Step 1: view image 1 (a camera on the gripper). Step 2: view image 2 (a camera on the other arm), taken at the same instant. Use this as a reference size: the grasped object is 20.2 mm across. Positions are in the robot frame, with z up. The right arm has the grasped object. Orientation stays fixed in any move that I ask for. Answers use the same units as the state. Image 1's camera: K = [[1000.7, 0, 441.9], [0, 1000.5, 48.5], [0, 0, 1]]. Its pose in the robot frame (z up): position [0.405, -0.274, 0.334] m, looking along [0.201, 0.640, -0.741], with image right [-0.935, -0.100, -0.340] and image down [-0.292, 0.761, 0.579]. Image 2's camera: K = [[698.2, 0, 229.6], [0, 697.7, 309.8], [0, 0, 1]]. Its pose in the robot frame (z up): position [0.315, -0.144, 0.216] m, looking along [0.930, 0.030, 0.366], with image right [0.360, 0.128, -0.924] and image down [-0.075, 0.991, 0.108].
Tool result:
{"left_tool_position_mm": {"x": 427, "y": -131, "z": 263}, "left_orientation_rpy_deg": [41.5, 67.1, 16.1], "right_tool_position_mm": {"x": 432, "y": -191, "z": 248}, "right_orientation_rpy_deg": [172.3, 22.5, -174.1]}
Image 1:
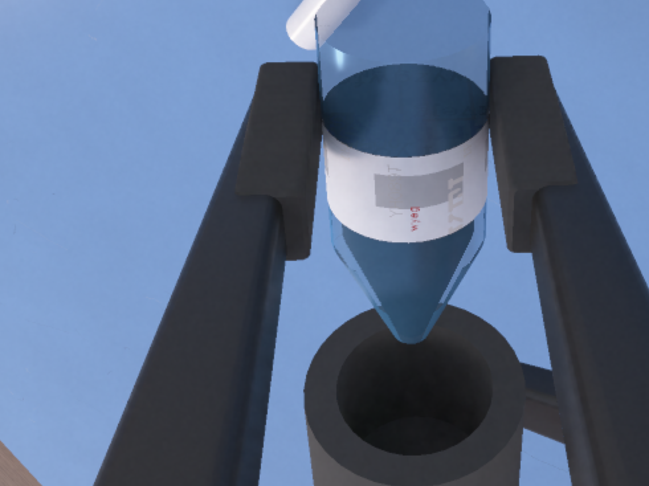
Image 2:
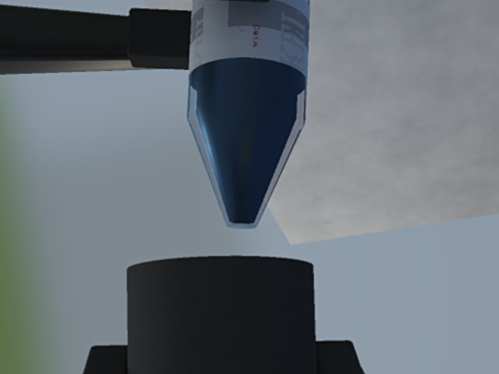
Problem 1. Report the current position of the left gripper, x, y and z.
{"x": 427, "y": -131, "z": 263}

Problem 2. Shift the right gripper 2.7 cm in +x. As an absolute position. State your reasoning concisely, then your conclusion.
Now at {"x": 432, "y": -191, "z": 248}
Move by {"x": 27, "y": 0, "z": 0}
x: 432 + 27 = 459
y: -191 + 0 = -191
z: 248 + 0 = 248
Answer: {"x": 459, "y": -191, "z": 248}

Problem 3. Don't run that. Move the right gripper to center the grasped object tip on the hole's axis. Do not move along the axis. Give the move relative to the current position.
{"x": -2, "y": 0, "z": 3}
